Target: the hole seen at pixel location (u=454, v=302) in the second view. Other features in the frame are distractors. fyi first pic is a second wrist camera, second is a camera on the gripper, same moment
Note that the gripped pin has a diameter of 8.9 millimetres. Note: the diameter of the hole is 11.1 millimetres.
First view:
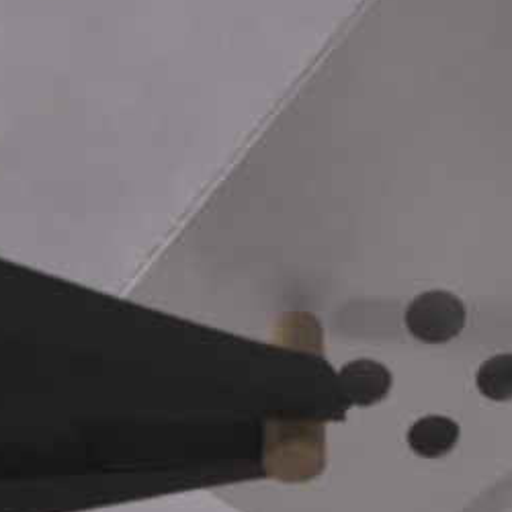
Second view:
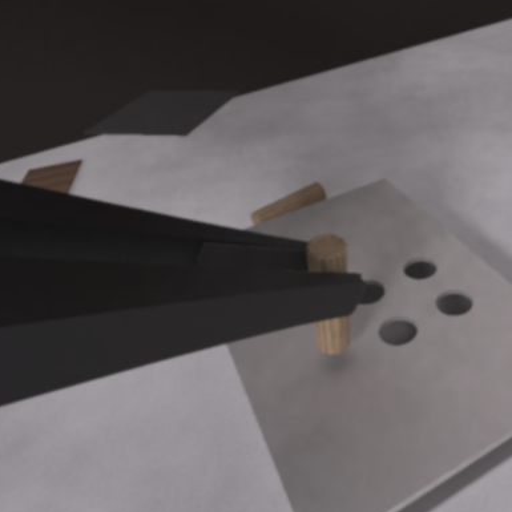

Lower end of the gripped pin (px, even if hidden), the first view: [297, 330]
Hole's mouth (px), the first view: [433, 437]
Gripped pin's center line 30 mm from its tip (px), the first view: [295, 451]
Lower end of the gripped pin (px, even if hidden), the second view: [333, 342]
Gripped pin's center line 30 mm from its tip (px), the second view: [327, 254]
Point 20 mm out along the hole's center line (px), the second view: [453, 249]
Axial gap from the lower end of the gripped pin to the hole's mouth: 4.6 mm
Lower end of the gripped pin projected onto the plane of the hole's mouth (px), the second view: [336, 353]
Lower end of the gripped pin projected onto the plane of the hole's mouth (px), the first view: [299, 318]
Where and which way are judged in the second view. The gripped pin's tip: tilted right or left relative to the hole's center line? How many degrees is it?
Left, 8°
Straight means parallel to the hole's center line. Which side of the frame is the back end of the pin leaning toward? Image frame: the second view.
Right
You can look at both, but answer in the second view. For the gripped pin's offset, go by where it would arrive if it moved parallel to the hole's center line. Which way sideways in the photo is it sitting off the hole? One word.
left
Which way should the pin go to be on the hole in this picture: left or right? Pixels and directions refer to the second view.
right
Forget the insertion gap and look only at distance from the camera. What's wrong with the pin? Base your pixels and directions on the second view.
Too close to the camera.
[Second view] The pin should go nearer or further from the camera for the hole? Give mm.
Further, 12.8 mm.
